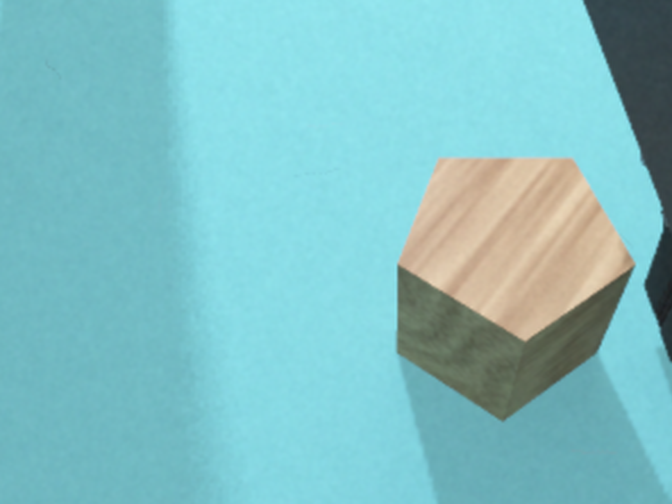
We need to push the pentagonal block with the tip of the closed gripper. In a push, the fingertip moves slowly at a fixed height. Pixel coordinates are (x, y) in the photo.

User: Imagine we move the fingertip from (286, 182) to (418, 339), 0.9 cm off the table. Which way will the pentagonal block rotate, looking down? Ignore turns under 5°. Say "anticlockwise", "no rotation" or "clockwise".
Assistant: anticlockwise
